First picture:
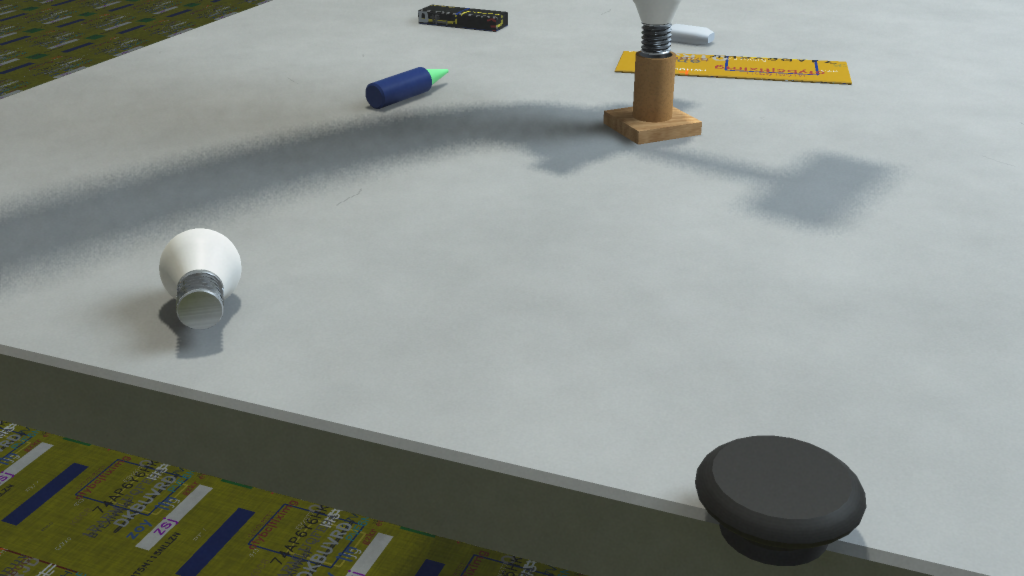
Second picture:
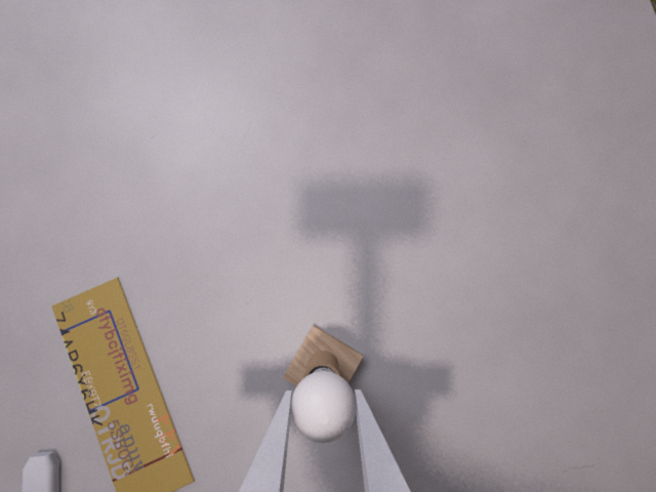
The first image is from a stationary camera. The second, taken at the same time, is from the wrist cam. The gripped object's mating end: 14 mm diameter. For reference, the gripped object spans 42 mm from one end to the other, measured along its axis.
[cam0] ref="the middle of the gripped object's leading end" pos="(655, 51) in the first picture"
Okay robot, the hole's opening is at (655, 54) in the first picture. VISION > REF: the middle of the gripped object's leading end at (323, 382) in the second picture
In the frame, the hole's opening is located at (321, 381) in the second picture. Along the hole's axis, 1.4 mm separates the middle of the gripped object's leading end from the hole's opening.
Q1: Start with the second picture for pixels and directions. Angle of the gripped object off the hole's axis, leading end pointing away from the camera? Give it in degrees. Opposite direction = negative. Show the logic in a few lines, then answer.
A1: If it were straight, the gripped object would be seen about 16° from end-on
It's seen about 17° from end-on
Its back end leans 17 - 16 = 1° farther from the camera, so its leading end points closer to the camera
Answer: -1
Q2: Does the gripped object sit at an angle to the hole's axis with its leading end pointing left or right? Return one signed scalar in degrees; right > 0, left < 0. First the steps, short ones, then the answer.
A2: Leading end at (323, 382)
30 mm back along its center line: (323, 405)
If it were straight, that would be at (321, 404)
The difference has a component of 2.0 px right
At about 2.55 px/mm, that's 2.0 / 2.55 = 0.8 mm
Its back end leans asin(0.8 / 30) = 2° that way, so its leading end points left
Answer: -2
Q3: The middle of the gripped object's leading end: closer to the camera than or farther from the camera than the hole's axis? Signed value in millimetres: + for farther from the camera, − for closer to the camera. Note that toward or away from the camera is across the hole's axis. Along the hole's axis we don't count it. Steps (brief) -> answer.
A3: The second picture: leading end at (323, 382), hole at (321, 381)
The first picture: leading end at (655, 51), hole at (655, 54)
Let g be the gap along the axis, d the offset away from the second picture's camera, and s the offset to the right in the second picture
s ≈ 0.7 mm
In the second picture it looks 0.0 mm out along the axis: 0.27 g + 0.96 d - 0.01 s = 0.0
In the first picture it looks 1.2 mm out along the axis: 0.97 g + 0.14 d - 0.21 s = 1.2
Solving: g = 1.4 mm, d = -0.4 mm
Answer: -0.4
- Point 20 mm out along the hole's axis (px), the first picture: (658, 10)
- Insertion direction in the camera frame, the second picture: [0.01, 0.11, 0.99]
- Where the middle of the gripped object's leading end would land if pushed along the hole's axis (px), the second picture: (323, 381)
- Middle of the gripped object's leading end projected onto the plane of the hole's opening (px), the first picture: (655, 54)
